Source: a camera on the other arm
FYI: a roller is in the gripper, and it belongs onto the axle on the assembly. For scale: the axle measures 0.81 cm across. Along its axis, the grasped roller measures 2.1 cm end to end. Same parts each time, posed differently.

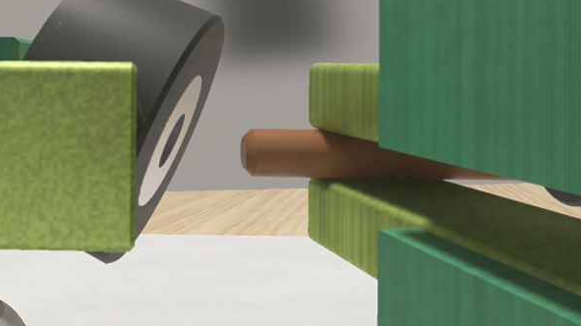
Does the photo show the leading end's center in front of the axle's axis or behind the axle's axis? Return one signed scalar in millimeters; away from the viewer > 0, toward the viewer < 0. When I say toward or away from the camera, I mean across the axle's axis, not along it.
1.0
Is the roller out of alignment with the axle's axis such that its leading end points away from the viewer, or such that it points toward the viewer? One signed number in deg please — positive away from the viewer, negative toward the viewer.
-13
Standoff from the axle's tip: 11.8 mm

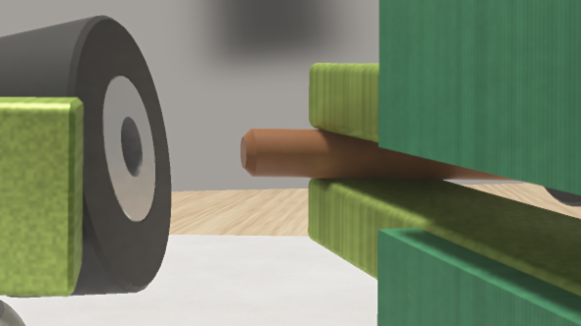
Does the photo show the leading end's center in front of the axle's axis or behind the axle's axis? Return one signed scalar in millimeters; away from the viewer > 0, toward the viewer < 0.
-0.5
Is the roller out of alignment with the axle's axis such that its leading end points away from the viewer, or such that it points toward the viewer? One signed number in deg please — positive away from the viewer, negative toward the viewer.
-19
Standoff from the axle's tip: 18.7 mm

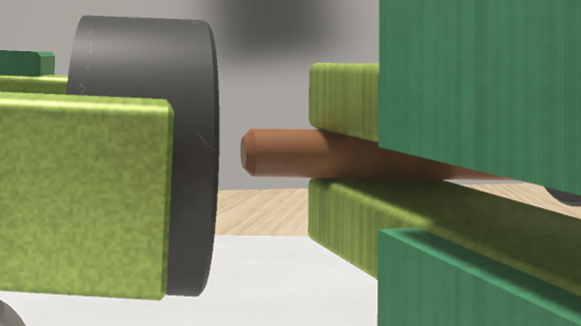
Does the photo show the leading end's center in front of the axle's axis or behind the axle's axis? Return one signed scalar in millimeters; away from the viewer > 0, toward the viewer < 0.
1.4
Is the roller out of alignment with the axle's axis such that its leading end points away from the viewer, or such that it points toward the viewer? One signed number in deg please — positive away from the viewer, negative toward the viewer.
-1
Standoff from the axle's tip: 6.7 mm

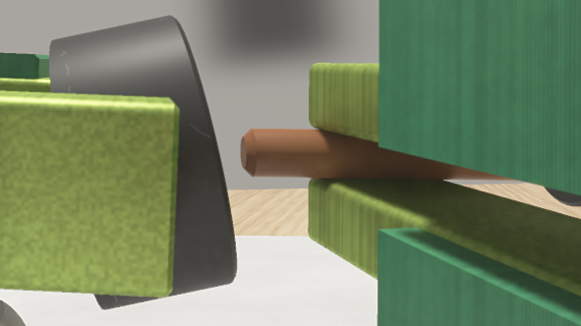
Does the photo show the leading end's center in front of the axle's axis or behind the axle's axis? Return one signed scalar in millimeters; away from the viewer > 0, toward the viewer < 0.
1.9
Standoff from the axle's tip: 6.9 mm

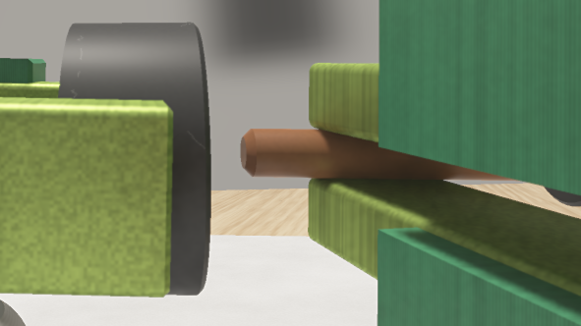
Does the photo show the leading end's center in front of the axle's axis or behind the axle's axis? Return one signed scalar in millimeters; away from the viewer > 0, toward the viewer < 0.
2.8
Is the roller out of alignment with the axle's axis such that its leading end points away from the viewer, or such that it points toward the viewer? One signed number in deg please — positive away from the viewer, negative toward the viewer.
-1
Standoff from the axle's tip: 7.5 mm

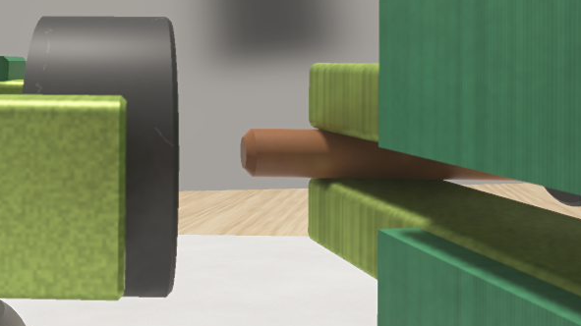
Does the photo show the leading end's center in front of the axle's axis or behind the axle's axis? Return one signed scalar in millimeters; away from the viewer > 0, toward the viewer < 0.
0.0
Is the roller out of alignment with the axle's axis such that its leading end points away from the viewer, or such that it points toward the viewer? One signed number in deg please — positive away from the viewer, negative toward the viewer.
0
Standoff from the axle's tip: 12.4 mm

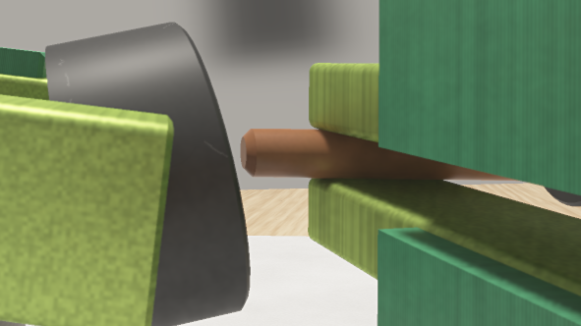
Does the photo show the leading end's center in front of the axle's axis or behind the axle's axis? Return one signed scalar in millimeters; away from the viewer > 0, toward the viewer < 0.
-3.9
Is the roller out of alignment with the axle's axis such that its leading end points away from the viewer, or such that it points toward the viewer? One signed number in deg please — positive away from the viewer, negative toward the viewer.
3
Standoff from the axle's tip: 7.2 mm

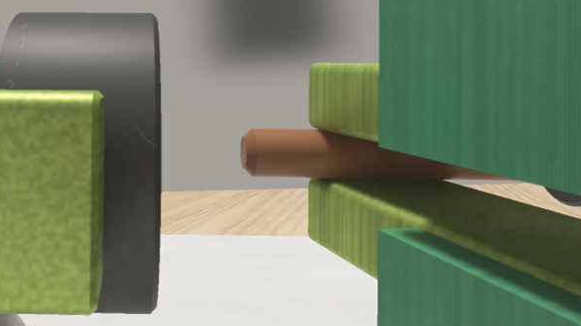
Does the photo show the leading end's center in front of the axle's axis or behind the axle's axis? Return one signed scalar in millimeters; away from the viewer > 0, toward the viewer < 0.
-5.8
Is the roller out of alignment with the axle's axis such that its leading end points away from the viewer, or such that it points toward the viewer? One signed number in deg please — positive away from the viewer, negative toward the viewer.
0
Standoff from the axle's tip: 15.0 mm
